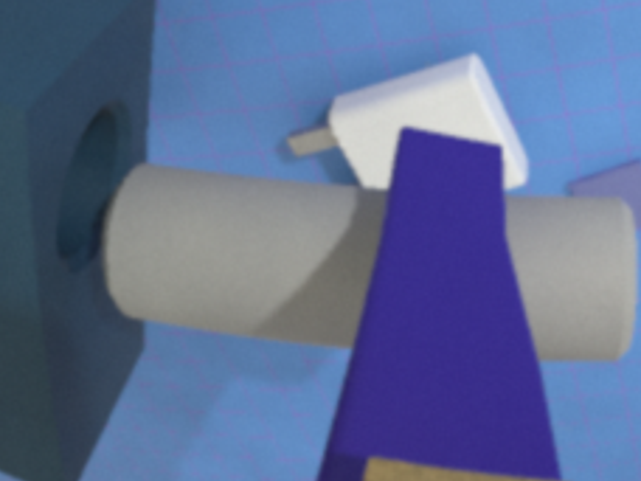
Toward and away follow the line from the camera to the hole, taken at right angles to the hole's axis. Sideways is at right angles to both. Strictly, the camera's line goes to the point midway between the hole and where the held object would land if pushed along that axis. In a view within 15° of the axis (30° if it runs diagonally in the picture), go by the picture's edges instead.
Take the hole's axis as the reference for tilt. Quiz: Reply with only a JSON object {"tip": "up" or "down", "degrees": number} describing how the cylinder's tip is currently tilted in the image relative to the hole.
{"tip": "down", "degrees": 9}
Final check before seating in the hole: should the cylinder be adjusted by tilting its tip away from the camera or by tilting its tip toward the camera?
It should be adjusted by tilting its tip 9° toward the camera.
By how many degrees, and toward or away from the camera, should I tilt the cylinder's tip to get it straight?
9 degrees, toward the camera.
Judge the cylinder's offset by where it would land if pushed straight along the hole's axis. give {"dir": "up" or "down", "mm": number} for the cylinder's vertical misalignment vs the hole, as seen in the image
{"dir": "down", "mm": 6.5}
